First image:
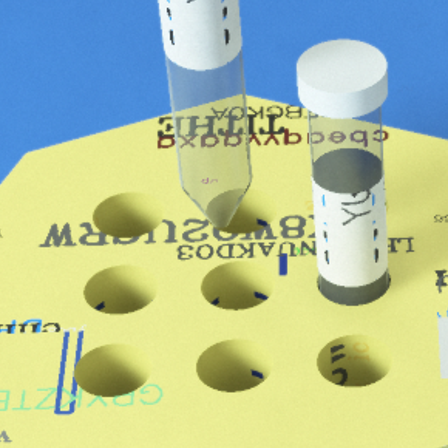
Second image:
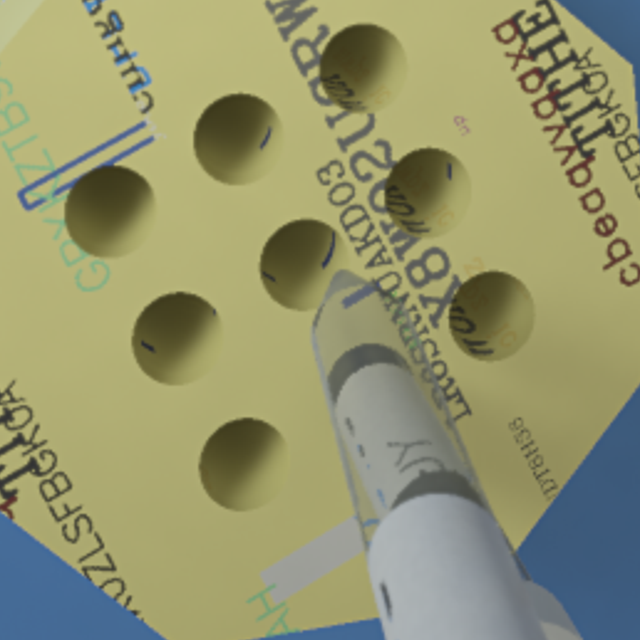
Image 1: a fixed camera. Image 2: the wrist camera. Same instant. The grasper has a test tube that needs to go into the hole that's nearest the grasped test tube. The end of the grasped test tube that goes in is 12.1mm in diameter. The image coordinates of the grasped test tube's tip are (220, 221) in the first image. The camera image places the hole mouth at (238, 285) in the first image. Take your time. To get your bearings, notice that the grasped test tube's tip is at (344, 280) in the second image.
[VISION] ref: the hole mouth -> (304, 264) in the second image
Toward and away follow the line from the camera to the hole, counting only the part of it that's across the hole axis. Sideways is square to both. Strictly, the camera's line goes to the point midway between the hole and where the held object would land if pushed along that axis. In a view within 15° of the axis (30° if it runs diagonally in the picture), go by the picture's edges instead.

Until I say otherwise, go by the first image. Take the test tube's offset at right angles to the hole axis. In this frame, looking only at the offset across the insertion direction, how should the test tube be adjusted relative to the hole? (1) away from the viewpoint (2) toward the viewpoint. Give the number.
2

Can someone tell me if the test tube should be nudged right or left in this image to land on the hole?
It should be nudged right.

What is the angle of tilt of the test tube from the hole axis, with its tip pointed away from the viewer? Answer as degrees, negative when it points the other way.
7

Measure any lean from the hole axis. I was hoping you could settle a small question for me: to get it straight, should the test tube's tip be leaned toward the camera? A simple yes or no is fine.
Yes
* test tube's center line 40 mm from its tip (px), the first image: (203, 50)
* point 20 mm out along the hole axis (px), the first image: (228, 196)
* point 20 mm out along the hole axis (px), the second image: (347, 348)
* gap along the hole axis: 12 mm
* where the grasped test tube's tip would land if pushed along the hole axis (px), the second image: (319, 237)
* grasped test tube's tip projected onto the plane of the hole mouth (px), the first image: (225, 271)
